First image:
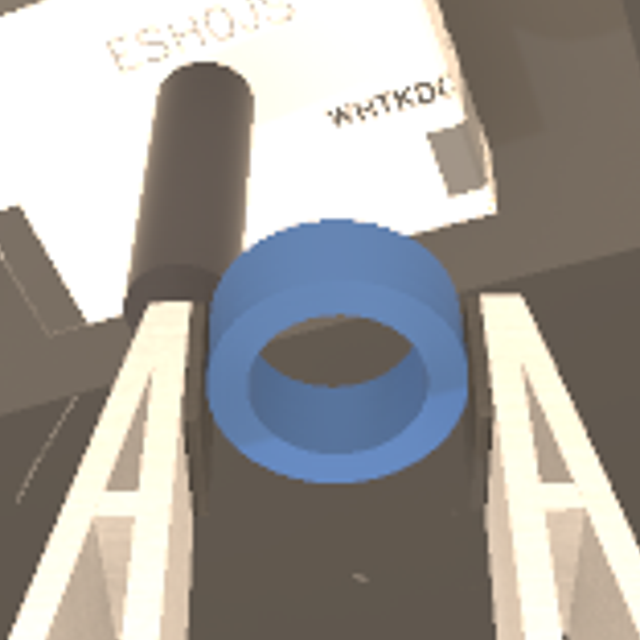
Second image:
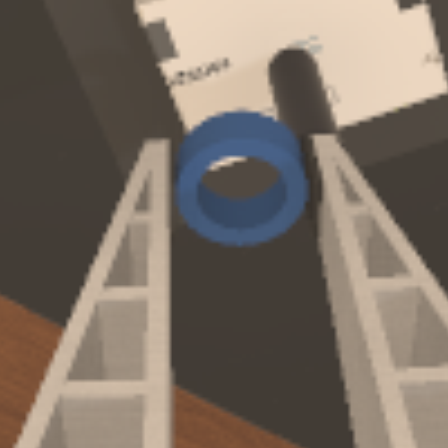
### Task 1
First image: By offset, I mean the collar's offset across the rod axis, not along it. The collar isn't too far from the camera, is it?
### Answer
No, it isn't.
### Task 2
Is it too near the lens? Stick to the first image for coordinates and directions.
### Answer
Yes
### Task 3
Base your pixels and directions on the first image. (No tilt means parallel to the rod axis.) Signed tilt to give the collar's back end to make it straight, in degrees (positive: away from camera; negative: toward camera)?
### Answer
+2°
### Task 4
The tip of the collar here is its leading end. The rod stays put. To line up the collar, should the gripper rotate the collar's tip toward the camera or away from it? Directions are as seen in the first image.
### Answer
Rotate the tip 2° toward the camera.
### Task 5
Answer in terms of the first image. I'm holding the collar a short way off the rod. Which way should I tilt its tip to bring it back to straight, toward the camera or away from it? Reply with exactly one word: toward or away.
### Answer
toward
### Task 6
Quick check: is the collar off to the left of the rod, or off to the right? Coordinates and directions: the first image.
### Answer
It's off to the right.
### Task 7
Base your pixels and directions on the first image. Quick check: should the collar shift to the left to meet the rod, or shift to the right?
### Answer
It should shift to the left.
